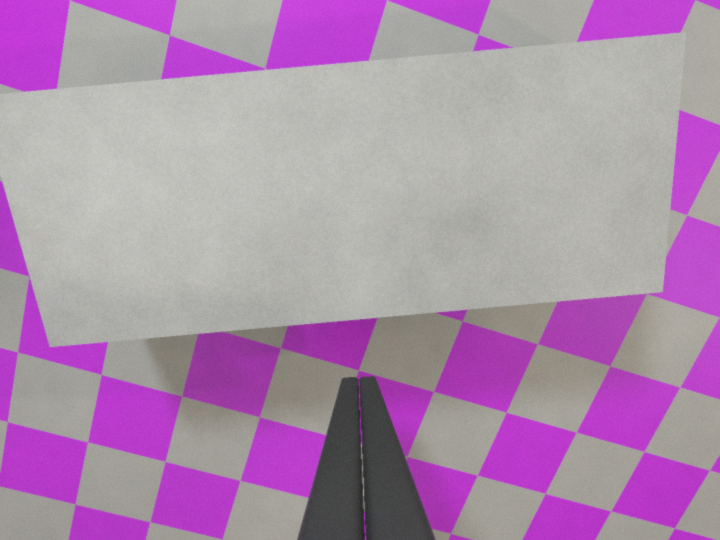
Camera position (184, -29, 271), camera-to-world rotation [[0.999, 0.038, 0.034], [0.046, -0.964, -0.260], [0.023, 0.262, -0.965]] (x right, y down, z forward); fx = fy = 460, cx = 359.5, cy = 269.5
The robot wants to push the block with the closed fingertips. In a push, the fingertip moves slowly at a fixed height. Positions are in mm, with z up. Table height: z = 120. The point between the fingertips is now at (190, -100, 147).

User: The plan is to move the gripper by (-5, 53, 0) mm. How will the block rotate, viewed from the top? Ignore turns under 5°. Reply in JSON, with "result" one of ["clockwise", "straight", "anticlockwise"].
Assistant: {"result": "straight"}

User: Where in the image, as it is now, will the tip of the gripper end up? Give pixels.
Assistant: (349, 216)
